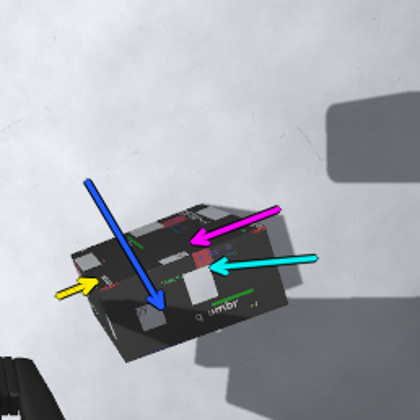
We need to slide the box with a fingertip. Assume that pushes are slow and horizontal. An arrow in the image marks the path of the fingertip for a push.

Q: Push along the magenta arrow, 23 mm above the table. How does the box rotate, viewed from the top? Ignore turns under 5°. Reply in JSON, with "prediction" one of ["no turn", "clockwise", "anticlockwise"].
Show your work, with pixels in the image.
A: The push goes from [277, 209] to [193, 241].
In the image, it goes mostly left.
The center of mass is at [166, 276].
The push's line passes above the center of mass.
Pushing left, above the center of mass, turns it counterclockwise.
Answer: {"prediction": "anticlockwise"}
